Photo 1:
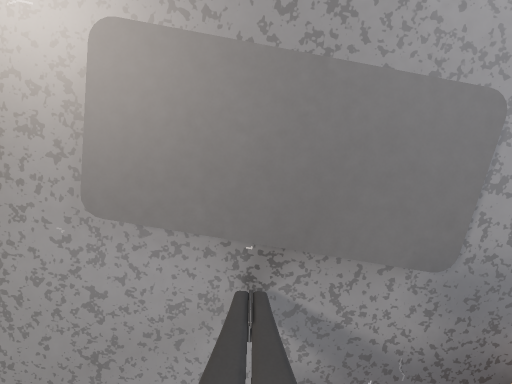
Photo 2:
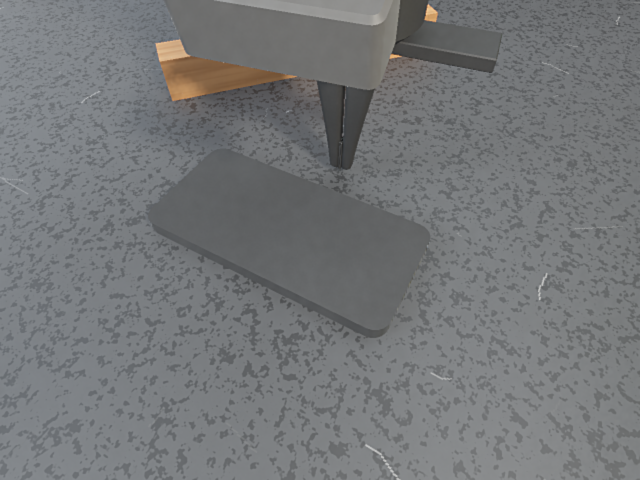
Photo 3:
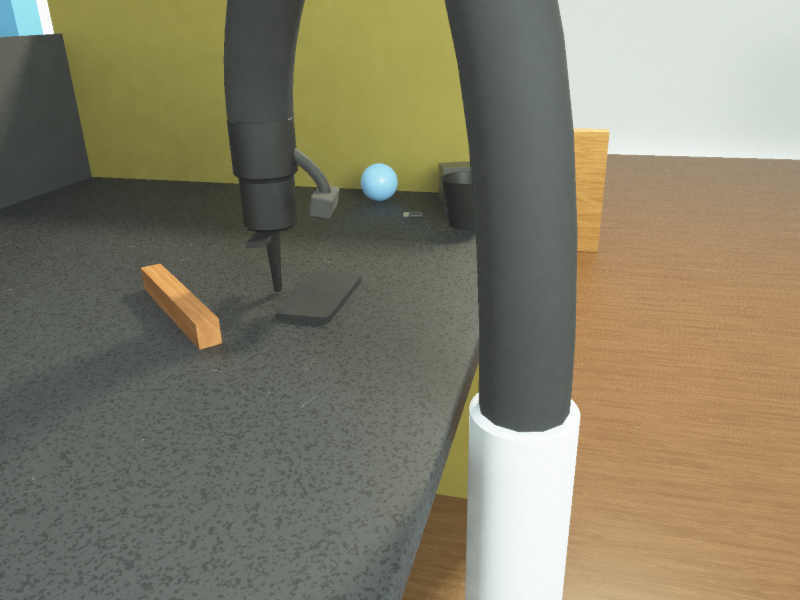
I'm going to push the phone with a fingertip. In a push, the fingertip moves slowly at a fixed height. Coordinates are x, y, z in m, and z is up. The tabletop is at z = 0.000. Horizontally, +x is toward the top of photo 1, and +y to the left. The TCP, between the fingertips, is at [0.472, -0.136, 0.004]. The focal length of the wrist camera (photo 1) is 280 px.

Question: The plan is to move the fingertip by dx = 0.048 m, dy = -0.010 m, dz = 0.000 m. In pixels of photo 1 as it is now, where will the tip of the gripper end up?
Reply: [276, 178]

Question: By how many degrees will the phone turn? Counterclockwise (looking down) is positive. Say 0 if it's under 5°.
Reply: 0
